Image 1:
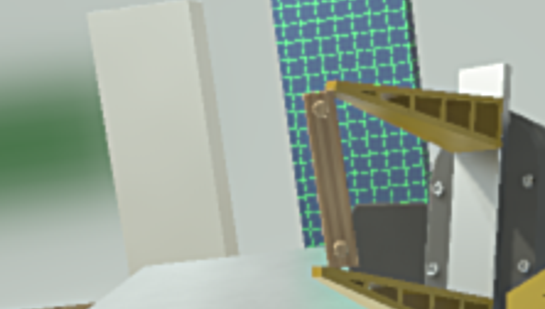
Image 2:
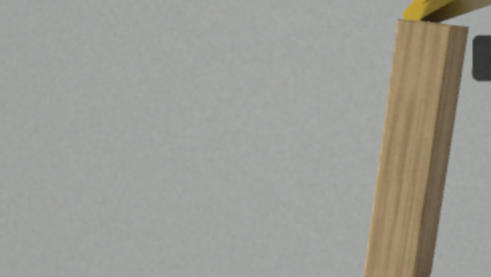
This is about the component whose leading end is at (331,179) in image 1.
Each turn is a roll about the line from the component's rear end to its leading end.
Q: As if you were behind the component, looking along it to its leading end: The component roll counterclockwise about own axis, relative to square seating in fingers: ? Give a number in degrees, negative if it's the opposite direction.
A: -13

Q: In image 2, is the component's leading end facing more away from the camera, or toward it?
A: Away

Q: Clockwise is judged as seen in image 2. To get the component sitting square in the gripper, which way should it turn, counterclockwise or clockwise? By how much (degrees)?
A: Counterclockwise, 13°
